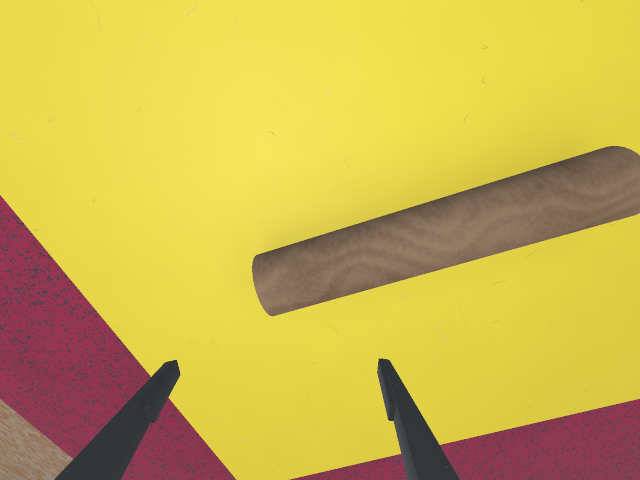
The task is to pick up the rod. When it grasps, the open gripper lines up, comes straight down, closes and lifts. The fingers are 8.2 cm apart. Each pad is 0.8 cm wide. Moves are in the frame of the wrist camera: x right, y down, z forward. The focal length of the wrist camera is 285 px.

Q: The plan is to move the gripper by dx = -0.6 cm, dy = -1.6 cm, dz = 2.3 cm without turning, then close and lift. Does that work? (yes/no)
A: no

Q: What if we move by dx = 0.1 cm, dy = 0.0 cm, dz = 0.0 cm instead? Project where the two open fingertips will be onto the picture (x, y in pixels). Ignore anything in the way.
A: (181, 366) and (379, 365)

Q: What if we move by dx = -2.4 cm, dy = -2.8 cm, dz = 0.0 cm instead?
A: (121, 299) and (319, 297)
